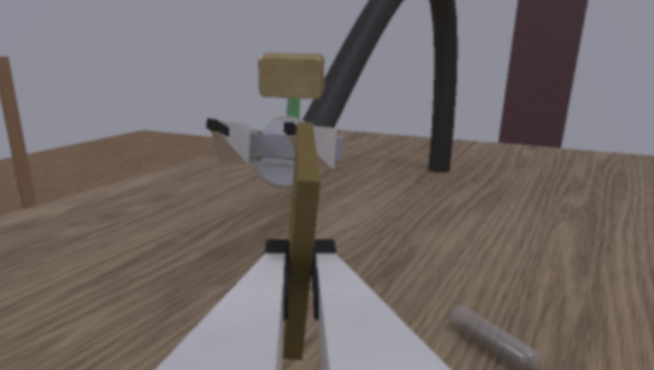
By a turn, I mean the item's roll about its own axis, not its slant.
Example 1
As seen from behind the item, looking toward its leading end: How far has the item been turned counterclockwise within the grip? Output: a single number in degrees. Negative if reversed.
-4.7
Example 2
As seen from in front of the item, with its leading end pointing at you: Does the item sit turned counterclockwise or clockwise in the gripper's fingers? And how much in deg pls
4.7 degrees counterclockwise
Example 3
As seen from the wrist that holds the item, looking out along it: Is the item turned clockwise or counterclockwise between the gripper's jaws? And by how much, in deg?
4.7 degrees clockwise
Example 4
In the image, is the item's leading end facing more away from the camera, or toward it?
Away
